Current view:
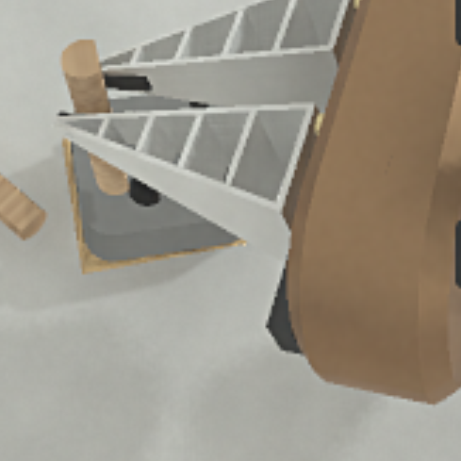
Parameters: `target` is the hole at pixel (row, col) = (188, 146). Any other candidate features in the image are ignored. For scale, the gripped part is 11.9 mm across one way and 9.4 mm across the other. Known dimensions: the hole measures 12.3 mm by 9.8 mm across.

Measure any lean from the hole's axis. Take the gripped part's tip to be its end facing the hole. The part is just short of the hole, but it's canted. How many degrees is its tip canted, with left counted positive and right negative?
-7°
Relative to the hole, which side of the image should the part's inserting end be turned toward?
Left
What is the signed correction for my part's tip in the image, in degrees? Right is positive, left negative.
-7°
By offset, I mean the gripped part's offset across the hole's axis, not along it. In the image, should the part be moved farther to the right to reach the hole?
Yes
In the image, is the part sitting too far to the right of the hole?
No
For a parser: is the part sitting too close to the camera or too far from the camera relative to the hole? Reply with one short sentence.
It is too close to the camera.
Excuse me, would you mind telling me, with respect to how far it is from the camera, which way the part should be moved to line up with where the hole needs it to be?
Farther from the camera
